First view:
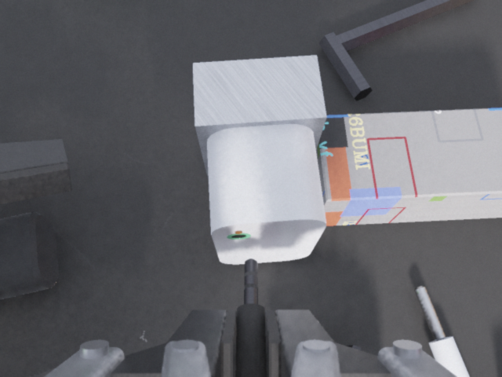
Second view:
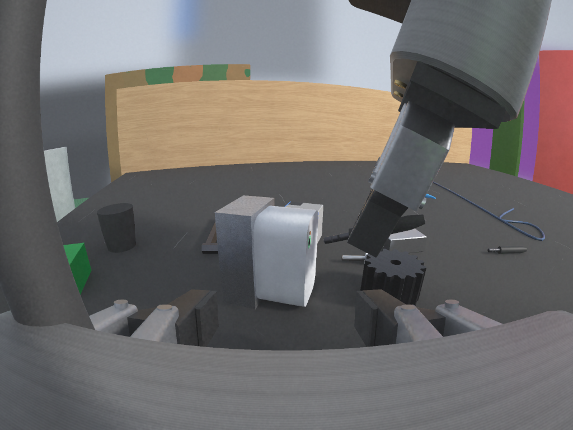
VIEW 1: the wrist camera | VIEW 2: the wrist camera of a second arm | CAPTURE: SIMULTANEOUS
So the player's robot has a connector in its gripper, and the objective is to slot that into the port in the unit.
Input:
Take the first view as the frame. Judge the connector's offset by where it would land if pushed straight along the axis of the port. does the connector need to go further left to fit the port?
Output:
yes
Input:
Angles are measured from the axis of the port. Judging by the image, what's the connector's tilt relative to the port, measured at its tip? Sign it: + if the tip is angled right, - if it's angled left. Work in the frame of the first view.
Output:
4°
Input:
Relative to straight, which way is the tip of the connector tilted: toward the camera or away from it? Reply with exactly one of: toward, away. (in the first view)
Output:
away
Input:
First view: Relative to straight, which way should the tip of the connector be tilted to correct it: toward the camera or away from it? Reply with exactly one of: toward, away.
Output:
toward
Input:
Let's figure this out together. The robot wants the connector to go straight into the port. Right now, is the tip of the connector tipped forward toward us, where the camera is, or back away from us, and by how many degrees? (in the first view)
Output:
Back away from us, 20 degrees.
